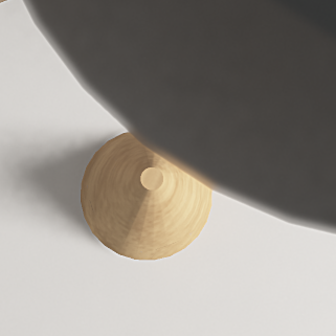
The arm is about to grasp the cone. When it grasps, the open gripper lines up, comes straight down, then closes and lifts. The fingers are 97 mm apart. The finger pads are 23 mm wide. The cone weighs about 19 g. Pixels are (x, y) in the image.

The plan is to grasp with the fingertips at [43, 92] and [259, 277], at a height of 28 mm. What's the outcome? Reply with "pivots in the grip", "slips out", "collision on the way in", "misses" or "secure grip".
secure grip
